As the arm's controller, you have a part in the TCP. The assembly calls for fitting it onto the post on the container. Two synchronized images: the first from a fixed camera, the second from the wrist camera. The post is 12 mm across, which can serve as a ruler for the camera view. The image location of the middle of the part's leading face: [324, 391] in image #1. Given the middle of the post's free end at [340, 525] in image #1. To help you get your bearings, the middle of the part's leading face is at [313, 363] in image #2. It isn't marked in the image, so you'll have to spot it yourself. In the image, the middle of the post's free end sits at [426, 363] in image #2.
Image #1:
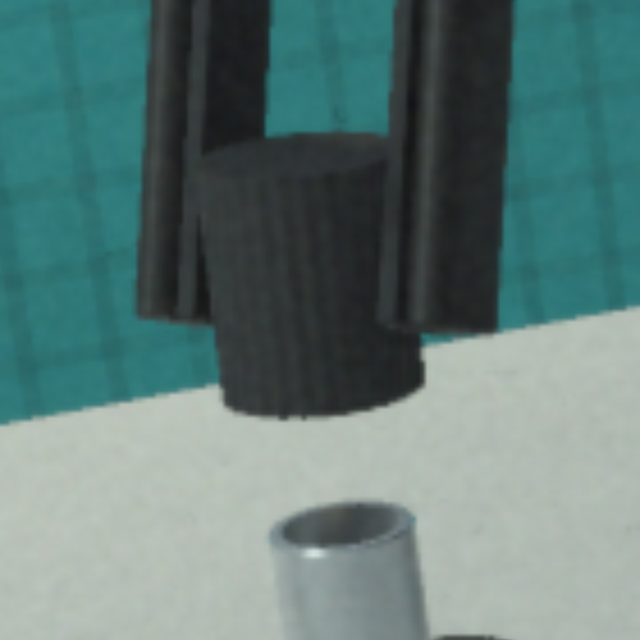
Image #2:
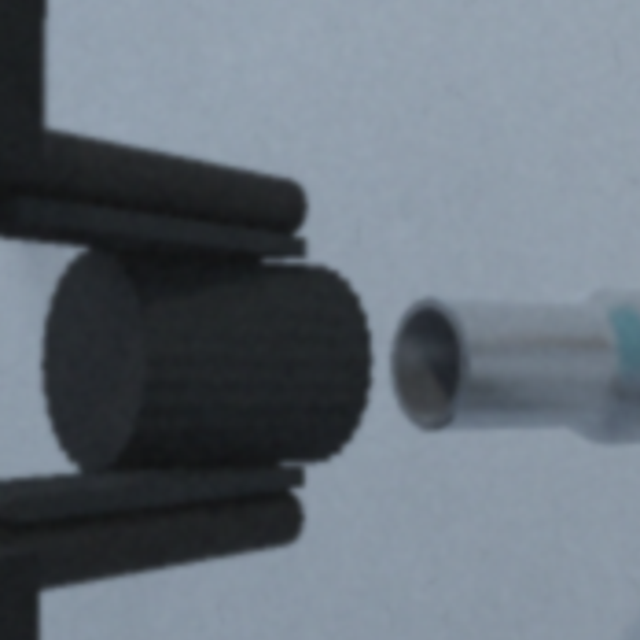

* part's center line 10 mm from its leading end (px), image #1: [310, 269]
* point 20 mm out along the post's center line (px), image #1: [307, 289]
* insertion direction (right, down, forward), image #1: [0.09, 0.91, 0.39]
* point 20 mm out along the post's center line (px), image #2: [217, 360]
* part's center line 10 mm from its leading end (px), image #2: [204, 361]
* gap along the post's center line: 11.4 mm
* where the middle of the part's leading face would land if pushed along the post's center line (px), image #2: [427, 365]
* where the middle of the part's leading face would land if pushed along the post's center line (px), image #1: [342, 525]

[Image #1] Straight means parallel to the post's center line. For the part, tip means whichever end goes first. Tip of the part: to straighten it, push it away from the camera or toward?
Away

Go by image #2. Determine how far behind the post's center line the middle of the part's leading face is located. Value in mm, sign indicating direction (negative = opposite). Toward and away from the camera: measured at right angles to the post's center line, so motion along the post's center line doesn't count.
-0.1
